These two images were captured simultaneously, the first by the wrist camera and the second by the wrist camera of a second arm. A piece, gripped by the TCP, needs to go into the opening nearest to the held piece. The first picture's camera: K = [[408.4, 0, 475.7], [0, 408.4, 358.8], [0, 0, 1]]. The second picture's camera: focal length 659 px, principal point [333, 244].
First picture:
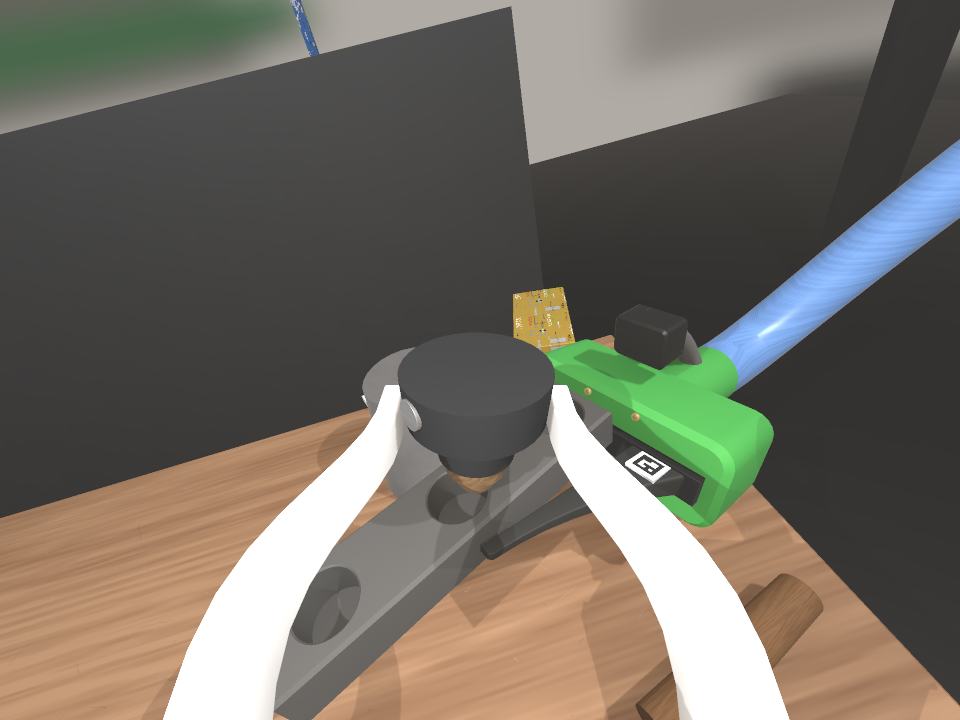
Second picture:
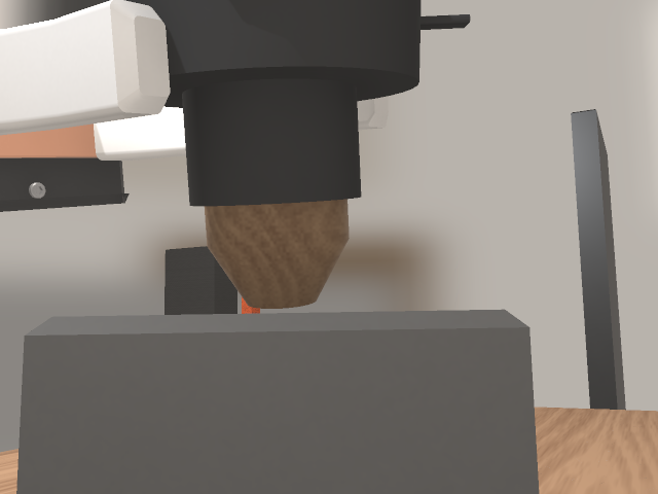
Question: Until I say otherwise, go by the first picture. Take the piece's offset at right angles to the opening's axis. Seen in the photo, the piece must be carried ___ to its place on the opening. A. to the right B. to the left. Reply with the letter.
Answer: B
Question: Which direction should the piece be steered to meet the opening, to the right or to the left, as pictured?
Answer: It should be steered to the left.
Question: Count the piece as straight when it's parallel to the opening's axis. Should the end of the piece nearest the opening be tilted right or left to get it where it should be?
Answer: right
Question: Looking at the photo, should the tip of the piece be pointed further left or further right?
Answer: It should be pointed further right.
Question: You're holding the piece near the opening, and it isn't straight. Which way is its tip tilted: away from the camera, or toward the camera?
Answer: toward
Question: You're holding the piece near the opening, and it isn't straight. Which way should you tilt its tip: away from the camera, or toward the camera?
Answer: away
